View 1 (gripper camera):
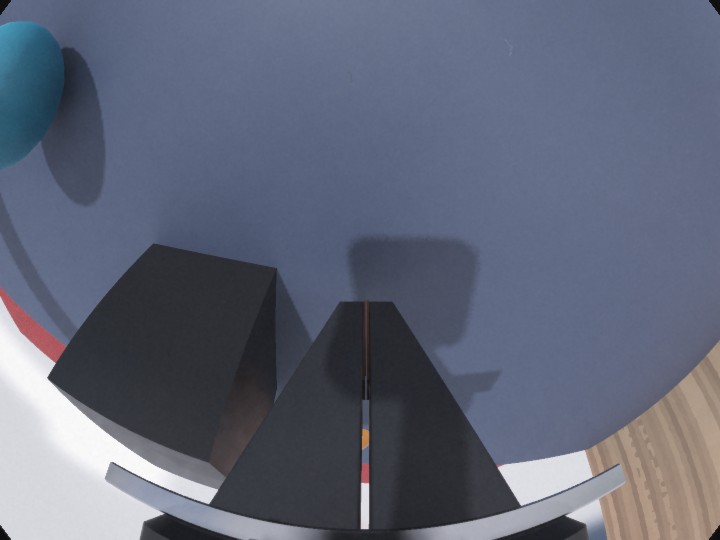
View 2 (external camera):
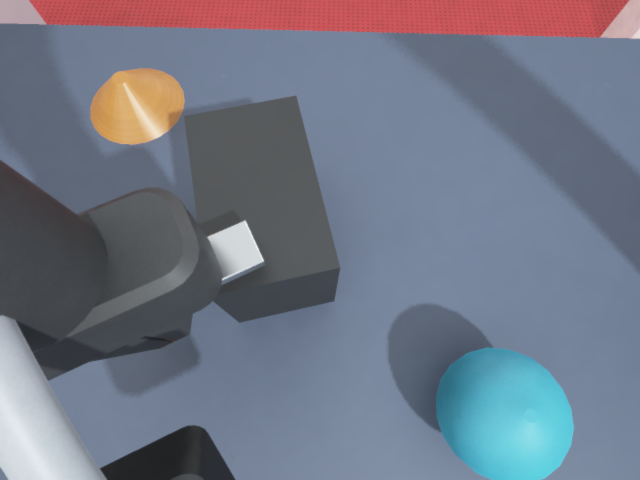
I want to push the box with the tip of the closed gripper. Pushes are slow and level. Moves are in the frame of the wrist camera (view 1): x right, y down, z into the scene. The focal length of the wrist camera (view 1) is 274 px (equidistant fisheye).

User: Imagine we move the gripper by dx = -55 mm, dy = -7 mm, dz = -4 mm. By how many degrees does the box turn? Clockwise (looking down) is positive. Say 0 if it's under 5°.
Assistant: -38

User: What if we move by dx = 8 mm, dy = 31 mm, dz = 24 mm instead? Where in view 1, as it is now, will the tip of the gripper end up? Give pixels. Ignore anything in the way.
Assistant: (383, 371)
